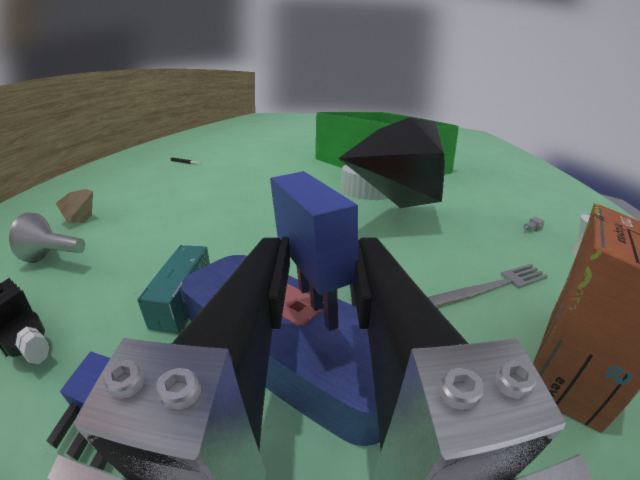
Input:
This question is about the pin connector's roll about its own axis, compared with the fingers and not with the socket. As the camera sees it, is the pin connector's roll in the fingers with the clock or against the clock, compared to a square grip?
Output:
against the clock

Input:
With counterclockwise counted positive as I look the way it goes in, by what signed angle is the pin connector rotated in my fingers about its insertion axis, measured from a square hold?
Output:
25°

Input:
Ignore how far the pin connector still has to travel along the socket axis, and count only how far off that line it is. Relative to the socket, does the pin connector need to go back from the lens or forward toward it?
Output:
Back from the lens, 19.4 mm.

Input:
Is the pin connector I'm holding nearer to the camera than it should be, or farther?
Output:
It's nearer than it should be.

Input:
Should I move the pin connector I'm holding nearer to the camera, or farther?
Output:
I should move it farther.

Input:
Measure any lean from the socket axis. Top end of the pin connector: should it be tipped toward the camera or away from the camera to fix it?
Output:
away

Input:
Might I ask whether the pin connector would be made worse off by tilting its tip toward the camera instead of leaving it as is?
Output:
No

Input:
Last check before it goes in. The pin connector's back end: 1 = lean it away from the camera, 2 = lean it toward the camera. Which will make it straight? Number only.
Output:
1

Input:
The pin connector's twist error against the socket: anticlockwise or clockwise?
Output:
The twist error is clockwise.

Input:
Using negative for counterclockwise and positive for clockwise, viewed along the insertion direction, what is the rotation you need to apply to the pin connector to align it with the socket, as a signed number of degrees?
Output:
-27°

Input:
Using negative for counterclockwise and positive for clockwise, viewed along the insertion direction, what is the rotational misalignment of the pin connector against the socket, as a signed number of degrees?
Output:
+27°

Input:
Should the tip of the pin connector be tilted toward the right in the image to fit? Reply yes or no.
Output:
no

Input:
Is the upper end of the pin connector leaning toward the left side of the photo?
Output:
Yes

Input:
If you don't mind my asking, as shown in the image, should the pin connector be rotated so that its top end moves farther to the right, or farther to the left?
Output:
Its top end should move 5° farther to the right.

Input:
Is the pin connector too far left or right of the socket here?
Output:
right

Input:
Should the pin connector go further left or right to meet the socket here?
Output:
left
